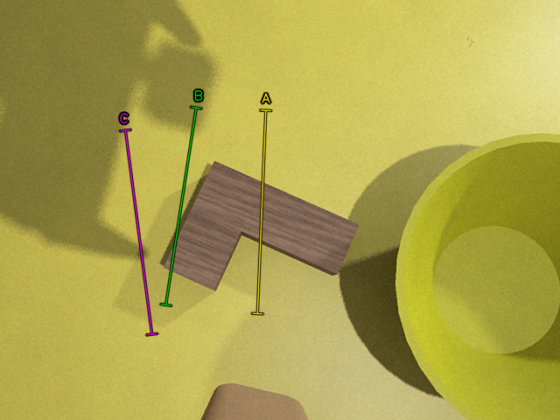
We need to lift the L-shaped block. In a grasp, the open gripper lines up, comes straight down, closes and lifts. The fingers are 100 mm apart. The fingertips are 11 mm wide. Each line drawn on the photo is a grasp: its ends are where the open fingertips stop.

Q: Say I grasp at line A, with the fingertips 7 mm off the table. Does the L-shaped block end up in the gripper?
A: Yes
